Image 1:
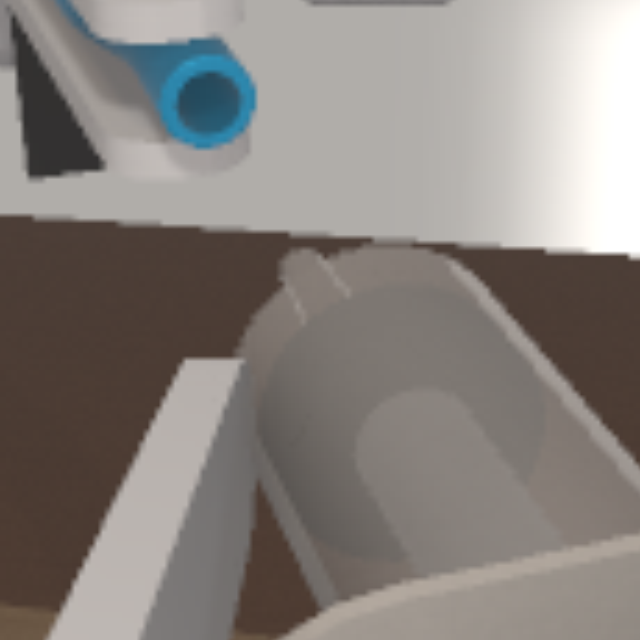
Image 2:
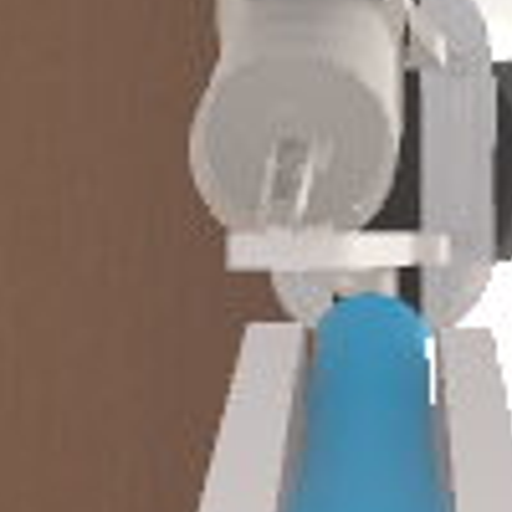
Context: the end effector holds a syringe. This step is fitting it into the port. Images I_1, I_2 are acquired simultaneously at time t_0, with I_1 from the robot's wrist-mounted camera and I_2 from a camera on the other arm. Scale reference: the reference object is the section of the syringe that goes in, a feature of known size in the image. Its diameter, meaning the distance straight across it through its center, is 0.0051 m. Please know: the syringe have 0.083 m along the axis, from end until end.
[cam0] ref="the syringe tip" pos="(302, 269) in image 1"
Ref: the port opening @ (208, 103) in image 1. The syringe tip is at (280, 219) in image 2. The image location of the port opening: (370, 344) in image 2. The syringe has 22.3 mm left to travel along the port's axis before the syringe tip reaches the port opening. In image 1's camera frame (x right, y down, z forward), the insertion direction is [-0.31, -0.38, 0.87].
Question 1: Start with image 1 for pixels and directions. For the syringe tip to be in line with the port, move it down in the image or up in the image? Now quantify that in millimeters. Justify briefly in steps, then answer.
Tip at (302, 269), port at (208, 103)
Gap along the axis ≈ 22.3 mm
Pushed straight in, it lands at (246, 183)
Its miss has a component of 84.1 px down in the image
Scale that way ≈ 9.39 px/mm
Offset = 84.1 / 9.39 = 9.0 mm
Final answer: 9.0 mm up
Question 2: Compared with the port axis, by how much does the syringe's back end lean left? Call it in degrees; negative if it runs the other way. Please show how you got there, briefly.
Tip at (302, 269)
50 mm back along its center line: (495, 567)
If it were straight, that would be at (495, 567)
The difference has a component of 0.0 px right
At about 14.74 px/mm, that's 0.0 / 14.74 = 0.0 mm
Its back end leans asin(0.0 / 50) = 0° that way
Final answer: 0
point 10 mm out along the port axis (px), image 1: (230, 135)
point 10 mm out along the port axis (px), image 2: (371, 300)
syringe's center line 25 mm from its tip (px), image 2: (293, 146)
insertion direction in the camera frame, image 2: [-0.05, 0.32, -0.95]
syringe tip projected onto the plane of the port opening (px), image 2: (263, 305)
